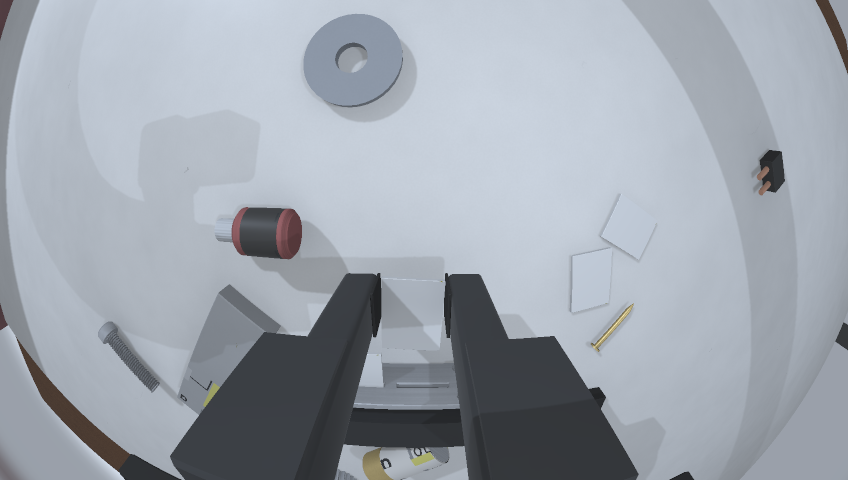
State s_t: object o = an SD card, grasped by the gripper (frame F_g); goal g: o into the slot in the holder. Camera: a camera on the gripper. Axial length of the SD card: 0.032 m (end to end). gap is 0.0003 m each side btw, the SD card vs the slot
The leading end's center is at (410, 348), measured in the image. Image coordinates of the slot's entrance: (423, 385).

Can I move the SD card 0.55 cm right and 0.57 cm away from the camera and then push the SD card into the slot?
Not yet. Tilt the SD card's rear end 2° left, pivoting on its leading end. Then make that move, and push it straight in.

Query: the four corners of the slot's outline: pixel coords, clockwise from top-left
(397, 383), (448, 383), (448, 386), (397, 387)

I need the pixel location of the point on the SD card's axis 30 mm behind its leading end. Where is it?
(413, 283)

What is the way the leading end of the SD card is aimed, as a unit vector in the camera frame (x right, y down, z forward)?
[-0.05, 0.96, 0.27]

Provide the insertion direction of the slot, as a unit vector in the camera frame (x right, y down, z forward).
[-0.01, 0.96, 0.27]

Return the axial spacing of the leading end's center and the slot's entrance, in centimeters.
2.64 cm

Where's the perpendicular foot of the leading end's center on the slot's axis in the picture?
(423, 341)

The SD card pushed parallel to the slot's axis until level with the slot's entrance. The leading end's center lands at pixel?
(411, 393)
